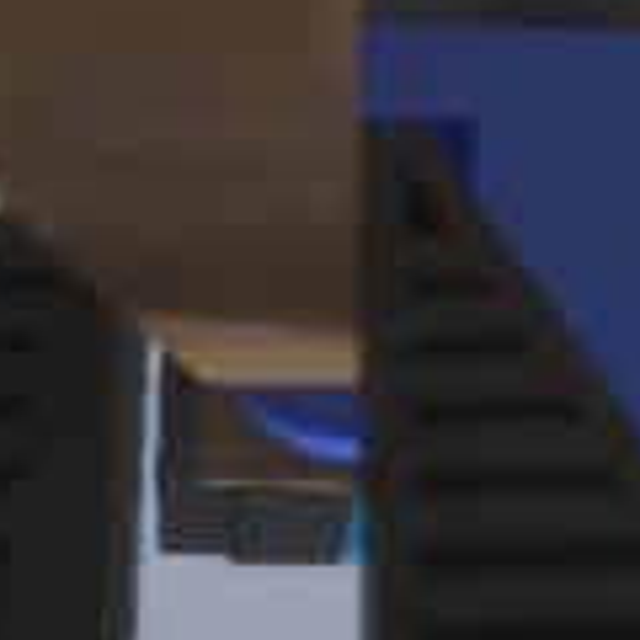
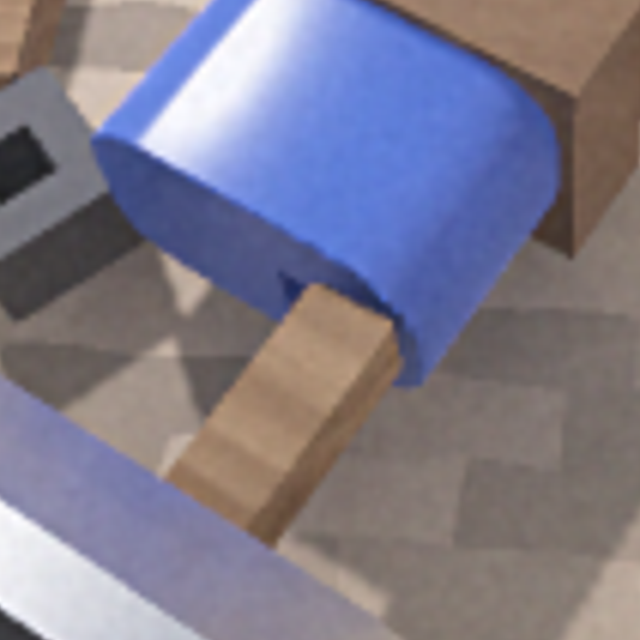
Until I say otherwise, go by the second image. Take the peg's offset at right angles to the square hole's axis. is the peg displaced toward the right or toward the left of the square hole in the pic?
toward the right

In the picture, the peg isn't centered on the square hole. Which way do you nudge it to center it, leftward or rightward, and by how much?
Leftward, 5 mm

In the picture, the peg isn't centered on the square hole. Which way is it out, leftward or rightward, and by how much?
Rightward, 5 mm

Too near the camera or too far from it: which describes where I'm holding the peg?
Too near the camera.

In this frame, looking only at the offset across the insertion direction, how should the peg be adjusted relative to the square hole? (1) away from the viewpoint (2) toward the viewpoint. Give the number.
1
